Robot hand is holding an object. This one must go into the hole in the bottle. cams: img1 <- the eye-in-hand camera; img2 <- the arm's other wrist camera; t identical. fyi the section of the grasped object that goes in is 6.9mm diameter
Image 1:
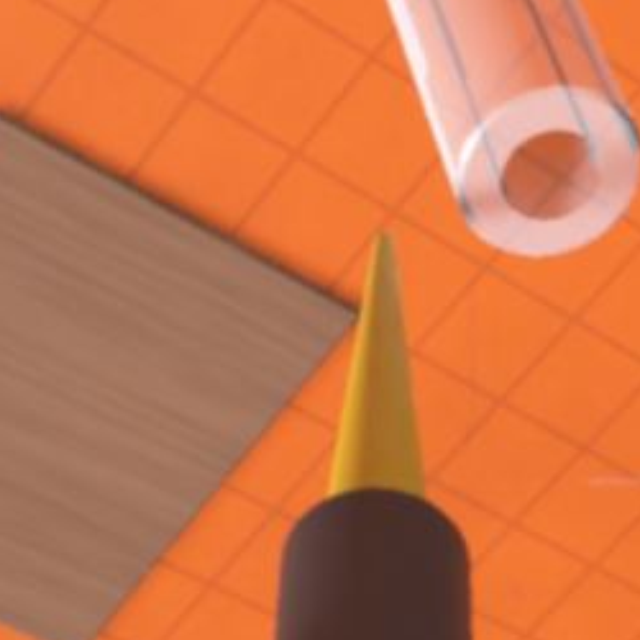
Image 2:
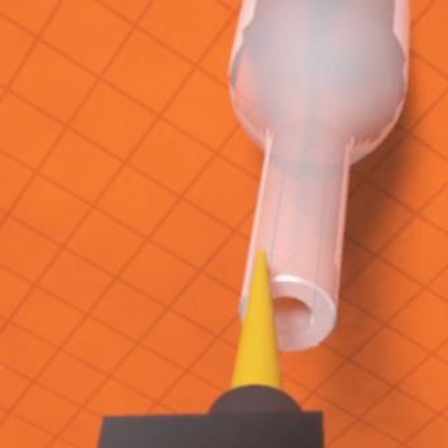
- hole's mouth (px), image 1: (551, 175)
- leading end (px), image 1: (384, 241)
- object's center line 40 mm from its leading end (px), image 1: (375, 564)
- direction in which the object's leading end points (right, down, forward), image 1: [0.03, -0.61, 0.79]
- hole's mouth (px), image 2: (287, 316)
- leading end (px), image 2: (261, 254)
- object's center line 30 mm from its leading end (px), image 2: (257, 375)
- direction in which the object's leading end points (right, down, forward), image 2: [0.03, -0.61, 0.79]
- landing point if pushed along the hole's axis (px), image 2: (262, 244)
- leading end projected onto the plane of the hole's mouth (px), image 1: (379, 224)

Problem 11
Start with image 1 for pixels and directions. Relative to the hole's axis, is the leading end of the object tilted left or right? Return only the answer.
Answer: right

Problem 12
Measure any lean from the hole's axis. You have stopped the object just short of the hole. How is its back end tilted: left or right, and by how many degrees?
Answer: Left, 7.9°

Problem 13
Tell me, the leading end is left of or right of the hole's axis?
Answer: left

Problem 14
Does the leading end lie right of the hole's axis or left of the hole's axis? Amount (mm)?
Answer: left, 13 mm

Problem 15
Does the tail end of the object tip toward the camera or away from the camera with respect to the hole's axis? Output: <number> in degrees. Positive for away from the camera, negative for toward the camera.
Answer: -8.1

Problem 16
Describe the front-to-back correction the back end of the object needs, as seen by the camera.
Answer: Leaning away from the camera

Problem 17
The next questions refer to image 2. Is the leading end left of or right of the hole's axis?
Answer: left
